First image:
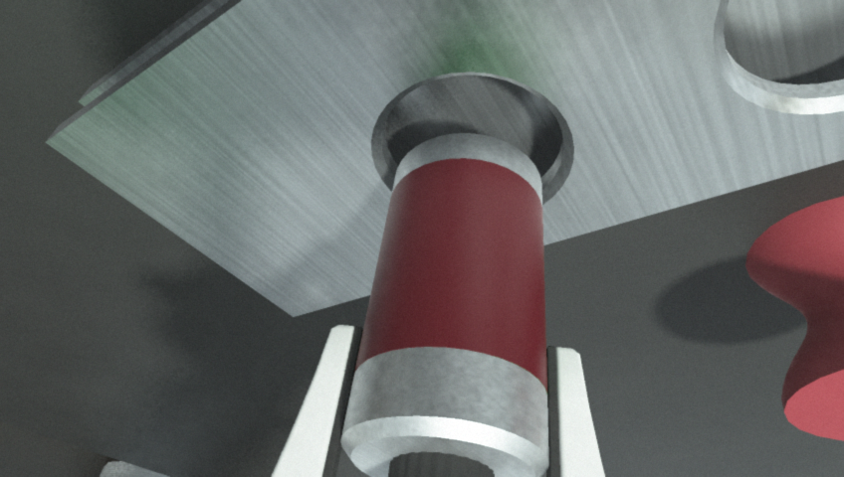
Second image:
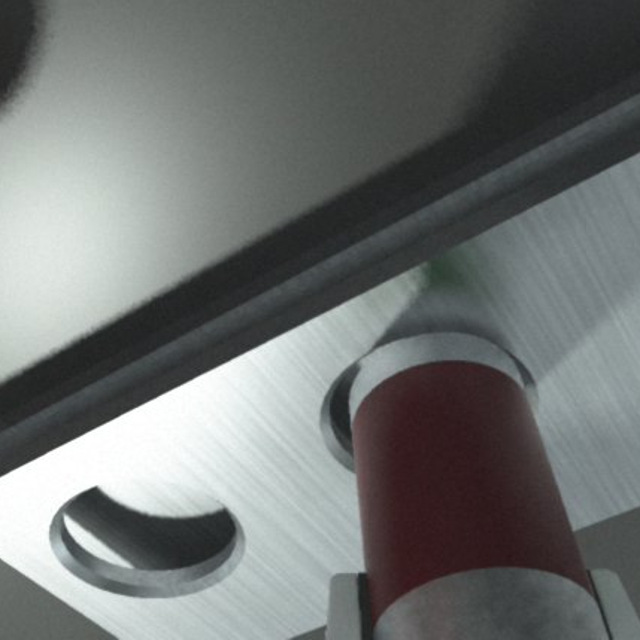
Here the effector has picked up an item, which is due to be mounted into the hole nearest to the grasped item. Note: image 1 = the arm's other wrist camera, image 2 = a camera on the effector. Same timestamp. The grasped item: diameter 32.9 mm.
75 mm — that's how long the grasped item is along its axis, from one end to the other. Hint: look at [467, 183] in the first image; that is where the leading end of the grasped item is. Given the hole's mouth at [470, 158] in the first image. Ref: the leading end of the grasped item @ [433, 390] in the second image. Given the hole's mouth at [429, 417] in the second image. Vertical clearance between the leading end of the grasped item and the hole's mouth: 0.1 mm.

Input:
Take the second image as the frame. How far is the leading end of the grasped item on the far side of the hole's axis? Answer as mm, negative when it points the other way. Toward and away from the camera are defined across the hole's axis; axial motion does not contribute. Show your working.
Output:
The second image: leading end at [433, 390], hole at [429, 417]
The first image: leading end at [467, 183], hole at [470, 158]
Let g be the gap along the axis, d the offset away from the second image's camera, and s the offset to the right in the second image
s ≈ 1.9 mm
In the second image it looks -4.9 mm out along the axis: 0.73 g + 0.68 d - 0.01 s = -4.9
In the first image it looks 5.7 mm out along the axis: 0.68 g - 0.71 d + 0.18 s = 5.7
Solving: g = 0.2 mm, d = -7.4 mm
Answer: -7.4
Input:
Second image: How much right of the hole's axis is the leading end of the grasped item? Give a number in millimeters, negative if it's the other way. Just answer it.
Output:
1.9
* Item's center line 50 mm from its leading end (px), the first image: [449, 391]
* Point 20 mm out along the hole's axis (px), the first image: [464, 228]
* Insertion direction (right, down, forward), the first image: [0.12, -0.77, 0.62]
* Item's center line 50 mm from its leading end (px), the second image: [484, 632]
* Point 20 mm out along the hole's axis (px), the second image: [445, 498]
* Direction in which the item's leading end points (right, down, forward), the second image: [-0.03, -0.60, 0.80]
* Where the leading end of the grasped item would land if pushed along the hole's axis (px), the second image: [433, 390]
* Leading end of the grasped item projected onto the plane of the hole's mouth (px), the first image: [467, 183]
